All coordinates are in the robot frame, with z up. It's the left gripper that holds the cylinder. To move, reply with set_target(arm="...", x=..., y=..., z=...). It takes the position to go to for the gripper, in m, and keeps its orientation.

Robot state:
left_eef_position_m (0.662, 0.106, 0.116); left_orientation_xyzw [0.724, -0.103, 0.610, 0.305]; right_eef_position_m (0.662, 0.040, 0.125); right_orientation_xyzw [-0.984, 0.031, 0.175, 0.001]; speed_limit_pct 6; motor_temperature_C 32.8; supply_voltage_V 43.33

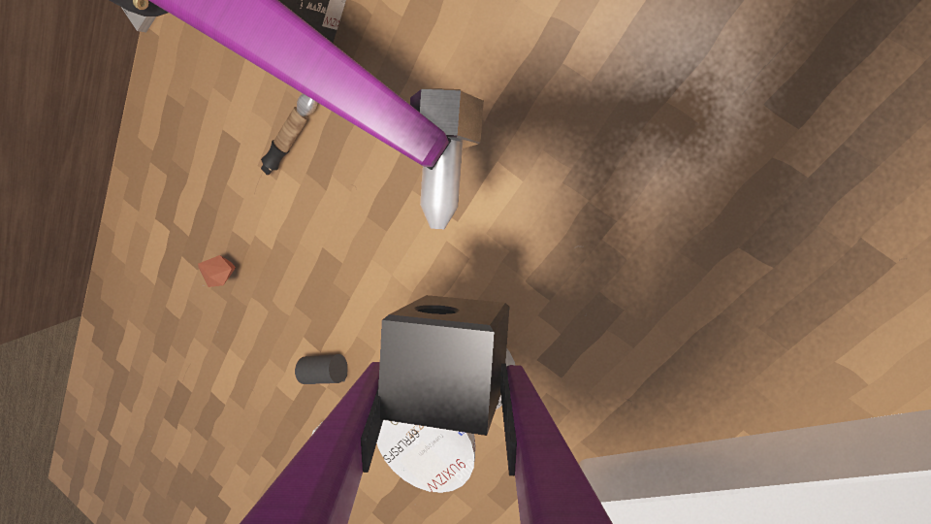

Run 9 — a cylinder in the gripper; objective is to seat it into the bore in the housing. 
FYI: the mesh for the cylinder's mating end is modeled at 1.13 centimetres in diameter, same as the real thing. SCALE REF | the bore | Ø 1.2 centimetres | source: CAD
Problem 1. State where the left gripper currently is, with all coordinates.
(0.662, 0.106, 0.116)
